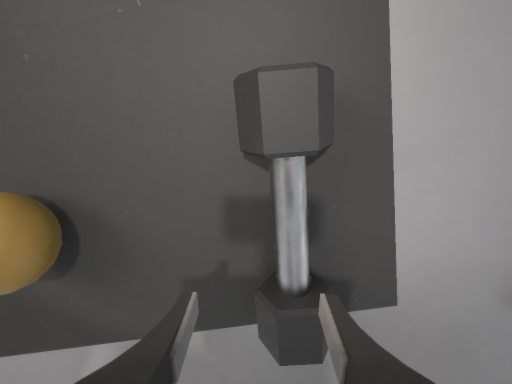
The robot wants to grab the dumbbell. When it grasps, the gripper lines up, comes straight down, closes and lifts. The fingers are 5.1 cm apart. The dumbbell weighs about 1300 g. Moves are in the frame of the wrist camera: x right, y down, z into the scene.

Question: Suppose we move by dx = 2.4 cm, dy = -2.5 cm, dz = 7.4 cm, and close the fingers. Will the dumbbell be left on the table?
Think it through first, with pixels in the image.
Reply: Open fingertips: [255, 223] and [329, 223]
Their height above the table: 2.2 cm
Way in: clear.
The fingers overlap it by 1.6 cm from their tips.
Width at the pads: 2.4 cm
Once gripped, the pads press on it about 5° from head-on.
Weight: about 1300 g
Center of mass: [290, 224], 0.1 cm horizontally from the middle of where it's gripped
The pads can hold that.
Answer: No
